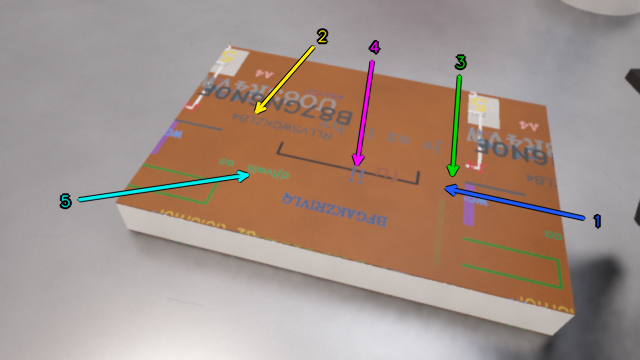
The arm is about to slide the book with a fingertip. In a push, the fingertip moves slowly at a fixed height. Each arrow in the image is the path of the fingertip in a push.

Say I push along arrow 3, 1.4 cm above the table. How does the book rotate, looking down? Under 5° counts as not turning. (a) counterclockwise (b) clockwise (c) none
b
